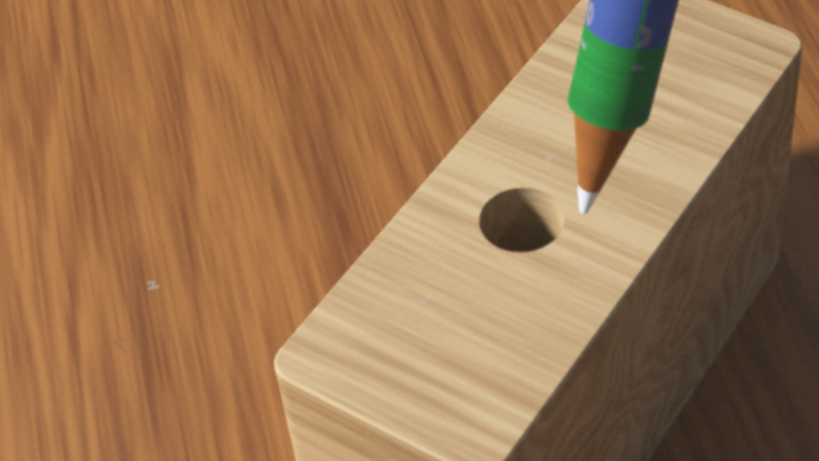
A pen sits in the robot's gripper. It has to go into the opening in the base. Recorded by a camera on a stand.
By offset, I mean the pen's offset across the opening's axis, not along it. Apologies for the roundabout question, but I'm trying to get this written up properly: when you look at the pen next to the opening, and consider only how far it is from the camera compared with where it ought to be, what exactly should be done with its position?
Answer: Move it farther from the camera
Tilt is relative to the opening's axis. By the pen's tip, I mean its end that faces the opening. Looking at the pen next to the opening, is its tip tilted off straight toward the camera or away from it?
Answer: Its tip is tilted off toward the camera.
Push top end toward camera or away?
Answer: toward
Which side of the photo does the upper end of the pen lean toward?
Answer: The right.
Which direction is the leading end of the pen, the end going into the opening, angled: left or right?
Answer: left
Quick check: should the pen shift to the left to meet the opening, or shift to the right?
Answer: It should shift to the left.
